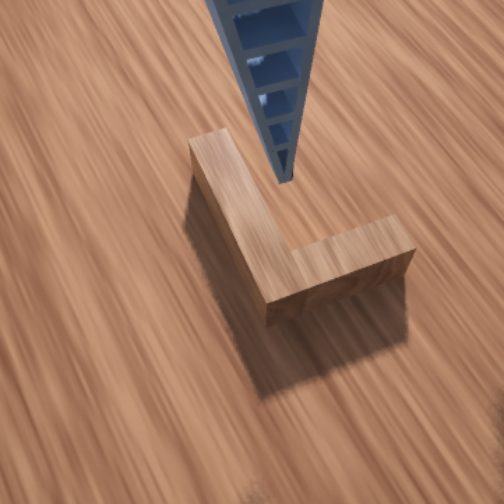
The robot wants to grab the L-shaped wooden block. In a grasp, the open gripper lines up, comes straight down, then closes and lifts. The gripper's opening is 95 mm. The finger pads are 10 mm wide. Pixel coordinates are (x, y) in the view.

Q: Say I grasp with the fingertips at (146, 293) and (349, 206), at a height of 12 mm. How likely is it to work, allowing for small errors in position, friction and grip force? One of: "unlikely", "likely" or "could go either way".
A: likely
